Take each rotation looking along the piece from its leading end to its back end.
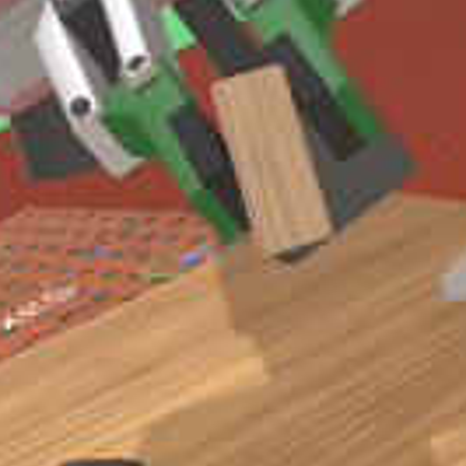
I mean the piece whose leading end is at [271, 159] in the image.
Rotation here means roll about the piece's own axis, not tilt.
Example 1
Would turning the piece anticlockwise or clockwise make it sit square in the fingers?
anticlockwise
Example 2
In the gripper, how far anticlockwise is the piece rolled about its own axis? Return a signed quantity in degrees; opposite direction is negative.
-19
